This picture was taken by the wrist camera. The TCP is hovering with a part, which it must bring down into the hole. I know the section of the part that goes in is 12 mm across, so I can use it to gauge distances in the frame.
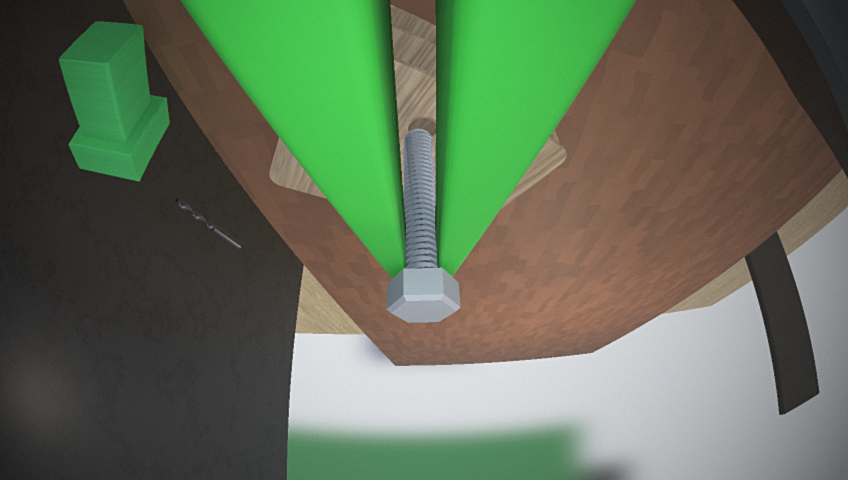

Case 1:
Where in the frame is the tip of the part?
(417, 138)

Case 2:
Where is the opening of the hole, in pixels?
(422, 130)

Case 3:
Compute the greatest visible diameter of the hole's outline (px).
29 px

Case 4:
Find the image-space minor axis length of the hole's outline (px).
21 px

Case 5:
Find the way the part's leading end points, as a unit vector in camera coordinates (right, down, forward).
[-0.03, -0.83, 0.56]

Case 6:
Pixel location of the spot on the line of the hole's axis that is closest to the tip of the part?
(422, 141)

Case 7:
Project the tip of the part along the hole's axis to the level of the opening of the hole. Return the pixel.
(417, 128)

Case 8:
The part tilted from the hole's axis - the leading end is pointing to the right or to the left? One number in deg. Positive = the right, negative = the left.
-1

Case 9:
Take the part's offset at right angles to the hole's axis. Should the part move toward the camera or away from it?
away

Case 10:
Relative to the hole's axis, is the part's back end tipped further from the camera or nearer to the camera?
nearer

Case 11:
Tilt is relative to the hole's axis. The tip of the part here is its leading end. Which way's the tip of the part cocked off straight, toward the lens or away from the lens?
Away
